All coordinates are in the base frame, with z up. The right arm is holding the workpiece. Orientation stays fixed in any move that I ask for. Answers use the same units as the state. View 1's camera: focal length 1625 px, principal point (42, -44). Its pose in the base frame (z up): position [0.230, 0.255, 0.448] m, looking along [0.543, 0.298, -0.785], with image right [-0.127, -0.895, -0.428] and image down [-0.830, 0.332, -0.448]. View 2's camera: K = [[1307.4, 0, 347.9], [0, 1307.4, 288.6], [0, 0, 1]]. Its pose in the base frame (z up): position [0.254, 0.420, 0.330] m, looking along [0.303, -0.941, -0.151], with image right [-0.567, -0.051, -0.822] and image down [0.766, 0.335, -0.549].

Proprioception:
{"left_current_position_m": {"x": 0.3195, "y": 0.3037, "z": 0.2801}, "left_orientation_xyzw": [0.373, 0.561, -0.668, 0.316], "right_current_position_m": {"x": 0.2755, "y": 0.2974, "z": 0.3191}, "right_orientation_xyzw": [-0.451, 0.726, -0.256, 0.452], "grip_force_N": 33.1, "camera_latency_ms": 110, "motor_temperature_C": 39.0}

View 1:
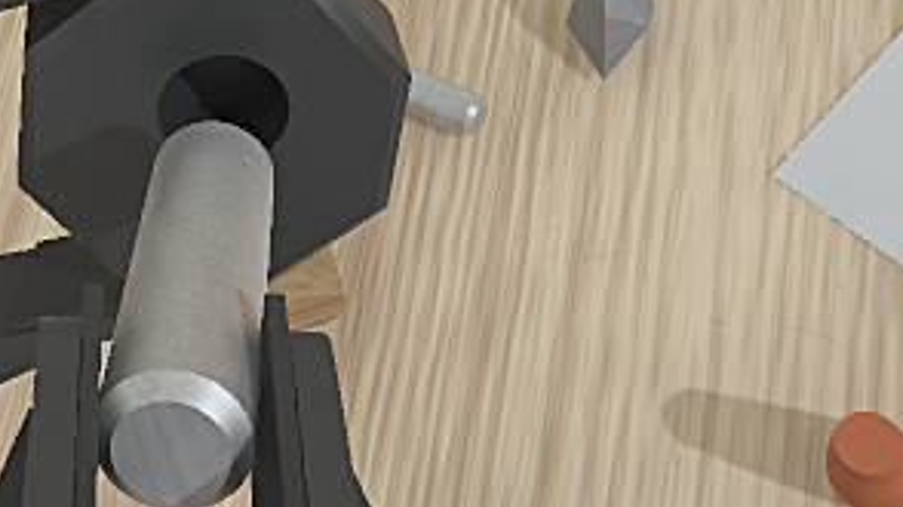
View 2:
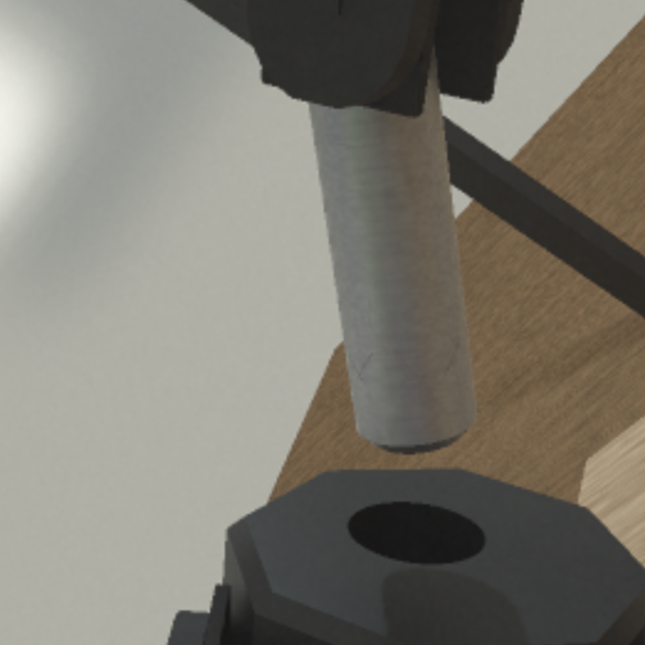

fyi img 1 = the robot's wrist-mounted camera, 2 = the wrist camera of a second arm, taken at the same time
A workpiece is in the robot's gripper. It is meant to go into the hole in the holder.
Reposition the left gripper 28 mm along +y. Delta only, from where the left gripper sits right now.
{"x": 0.0000, "y": 0.0280, "z": 0.0000}
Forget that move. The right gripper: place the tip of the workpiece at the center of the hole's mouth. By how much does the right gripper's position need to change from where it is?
{"x": 0.0096, "y": -0.0005, "z": -0.0066}
